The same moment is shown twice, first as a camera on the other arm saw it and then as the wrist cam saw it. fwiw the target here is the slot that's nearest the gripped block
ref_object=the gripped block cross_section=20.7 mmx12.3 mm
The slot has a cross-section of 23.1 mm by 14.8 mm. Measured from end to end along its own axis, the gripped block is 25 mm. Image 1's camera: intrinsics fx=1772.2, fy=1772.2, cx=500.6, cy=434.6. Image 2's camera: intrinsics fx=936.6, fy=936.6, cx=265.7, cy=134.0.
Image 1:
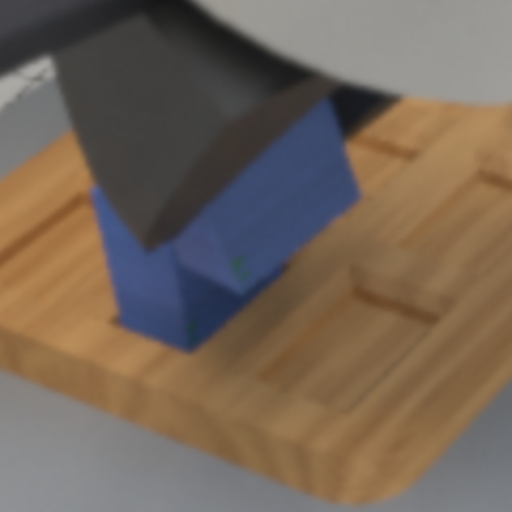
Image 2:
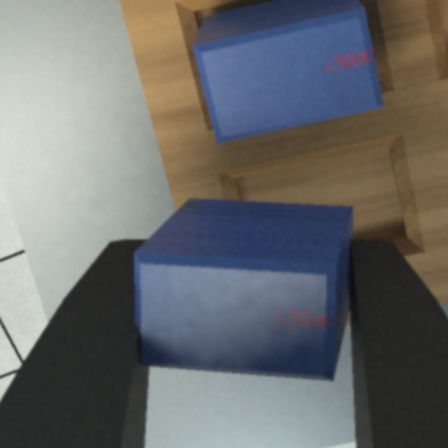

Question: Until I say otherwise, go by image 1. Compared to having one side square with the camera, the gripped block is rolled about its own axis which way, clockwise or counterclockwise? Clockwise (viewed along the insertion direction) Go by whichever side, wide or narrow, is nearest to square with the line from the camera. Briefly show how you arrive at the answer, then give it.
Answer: Across its leading end, its midline runs from [218, 279] to [327, 192]
Square to the camera, that would run from [203, 262] to [344, 207]
So it's rolled about 28° counterclockwise
Final answer: counterclockwise
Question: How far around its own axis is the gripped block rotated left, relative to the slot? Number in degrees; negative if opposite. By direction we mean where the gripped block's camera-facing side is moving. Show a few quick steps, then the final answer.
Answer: Across its leading end, its midline runs from [218, 279] to [327, 192]
Matched to the slot, that would run from [230, 283] to [315, 189]
So it's rolled about 13° left
Final answer: 13
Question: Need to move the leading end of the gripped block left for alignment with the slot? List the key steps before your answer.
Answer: Leading end at [274, 235], slot at [347, 334]
Gap along the axis ≈ 19.0 mm
Pushed straight in, it lands at [292, 354]
Its miss has a component of 57.7 px left
Scale that way ≈ 7.56 px/mm
Offset = 57.7 / 7.56 = 7.6 mm
Final answer: no
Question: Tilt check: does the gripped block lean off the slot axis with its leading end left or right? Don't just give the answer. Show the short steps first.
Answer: Leading end at [274, 235]
10 mm back along its center line: [248, 171]
If it were straight, that would be at [263, 167]
The difference has a component of 15.9 px left
At about 8.3 px/mm, that's 15.9 / 8.3 = 1.9 mm
Its rear end leans asin(1.9 / 10) = 11° that way, so its leading end points right
Final answer: right
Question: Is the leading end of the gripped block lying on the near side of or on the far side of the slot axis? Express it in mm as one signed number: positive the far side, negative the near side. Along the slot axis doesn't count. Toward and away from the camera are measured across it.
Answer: -2.6
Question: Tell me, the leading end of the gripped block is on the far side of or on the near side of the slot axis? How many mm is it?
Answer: near side, 2.6 mm
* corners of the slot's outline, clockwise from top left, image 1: [250, 366], [351, 273], [440, 304], [343, 400]
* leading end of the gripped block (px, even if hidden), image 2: [270, 247]
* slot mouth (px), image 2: [322, 212]
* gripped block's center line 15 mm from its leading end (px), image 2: [249, 287]
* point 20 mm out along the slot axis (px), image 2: [331, 269]
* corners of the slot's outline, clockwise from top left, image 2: [234, 182], [391, 149], [409, 242], [256, 274]
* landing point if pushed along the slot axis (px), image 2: [270, 196]
